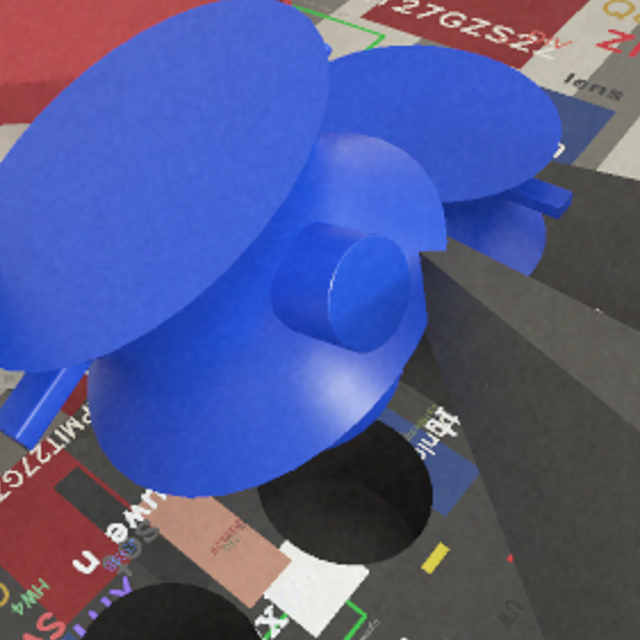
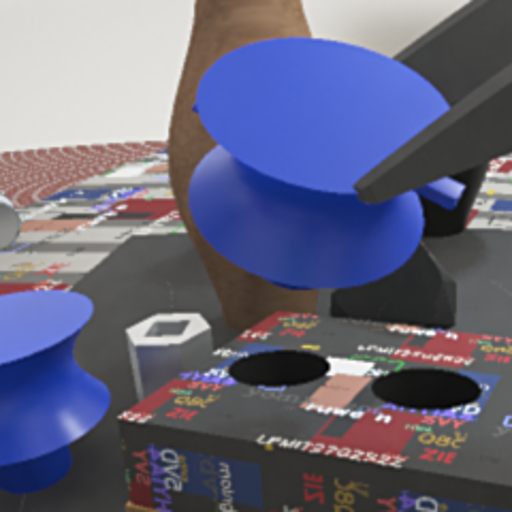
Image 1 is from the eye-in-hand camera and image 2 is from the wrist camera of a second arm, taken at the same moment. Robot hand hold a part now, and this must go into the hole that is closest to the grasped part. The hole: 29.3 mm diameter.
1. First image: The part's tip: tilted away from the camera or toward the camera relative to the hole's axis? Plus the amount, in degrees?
Away, 9 deg
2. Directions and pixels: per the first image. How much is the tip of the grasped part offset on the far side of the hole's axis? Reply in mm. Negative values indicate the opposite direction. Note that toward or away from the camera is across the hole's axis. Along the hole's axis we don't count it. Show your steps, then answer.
The first image: tip at (329, 374), hole at (344, 483)
The second image: tip at (295, 255), hole at (279, 367)
Let g be the gap along the axis, d the offset away from the first image's camera, and s the offset to the right in the first image
s ≈ -4.4 mm
In the first image it looks 14.5 mm out along the axis: 0.57 g + 0.82 d + 0.02 s = 14.5
In the second image it looks 29.4 mm out along the axis: 0.93 g - 0.02 d + 0.36 s = 29.4
Solving: g = 33.2 mm, d = -5.3 mm
So: -5.3
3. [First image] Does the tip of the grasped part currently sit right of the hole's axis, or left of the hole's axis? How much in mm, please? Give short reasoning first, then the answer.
Tip at (329, 374), hole at (344, 483)
Gap along the axis ≈ 33.1 mm
Pushed straight in, it lands at (314, 505)
Its miss has a component of 26.9 px left
Scale that way ≈ 6.12 px/mm
Offset = 26.9 / 6.12 = 4.4 mm
So: Left, 4.4 mm
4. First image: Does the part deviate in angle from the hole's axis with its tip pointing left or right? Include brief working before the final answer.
Tip at (329, 374)
30 mm back along its center line: (214, 255)
If it were straight, that would be at (345, 224)
The difference has a component of 127.2 px left
At about 7.6 px/mm, that's 127.2 / 7.6 = 16.7 mm
Its back end leans asin(16.7 / 30) = 34° that way, so its tip points right
So: Right
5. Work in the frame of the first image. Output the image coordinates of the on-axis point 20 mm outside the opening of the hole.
(354, 407)
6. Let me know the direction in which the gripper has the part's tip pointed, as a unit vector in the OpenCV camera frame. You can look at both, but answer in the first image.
[0.57, 0.65, 0.50]
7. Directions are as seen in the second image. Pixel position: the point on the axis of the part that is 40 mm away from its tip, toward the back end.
(322, 137)
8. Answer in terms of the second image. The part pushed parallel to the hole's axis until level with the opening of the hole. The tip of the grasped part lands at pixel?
(299, 372)
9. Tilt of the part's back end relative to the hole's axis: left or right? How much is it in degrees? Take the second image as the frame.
Right, 9 deg
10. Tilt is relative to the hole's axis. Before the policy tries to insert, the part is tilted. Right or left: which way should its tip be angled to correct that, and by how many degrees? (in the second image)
Right, 9 degrees
